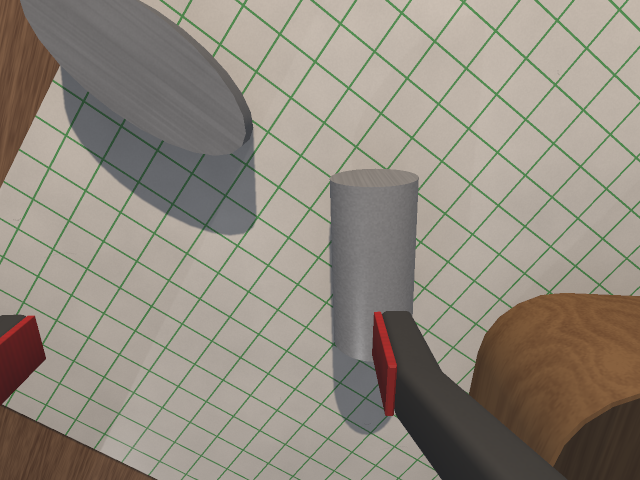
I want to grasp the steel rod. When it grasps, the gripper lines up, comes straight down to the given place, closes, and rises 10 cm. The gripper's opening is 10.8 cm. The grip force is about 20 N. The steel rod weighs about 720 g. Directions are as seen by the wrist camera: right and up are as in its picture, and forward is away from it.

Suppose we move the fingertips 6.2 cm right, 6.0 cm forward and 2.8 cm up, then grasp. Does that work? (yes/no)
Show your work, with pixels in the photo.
Open fingertips: (258, 247) and (490, 245)
Their height above the table: 1.6 cm
Way in: clear.
The fingers overlap it by 2.2 cm from their tips.
Width at the pads: 3.8 cm
Once gripped, the pads press on it head-on.
Weight: about 720 g
Center of mass: (373, 263), 0.7 cm horizontally from the middle of where it's gripped
The pads can hold that.
Answer: yes
